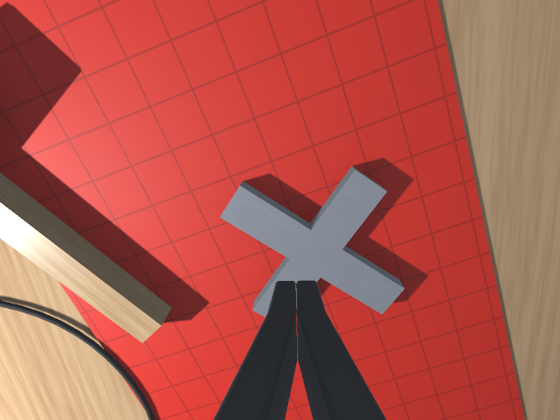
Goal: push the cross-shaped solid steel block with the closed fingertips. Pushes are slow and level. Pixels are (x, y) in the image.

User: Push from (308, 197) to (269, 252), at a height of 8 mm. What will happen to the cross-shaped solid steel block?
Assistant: It slides, and turns counterclockwise by about 30° (seen from above).
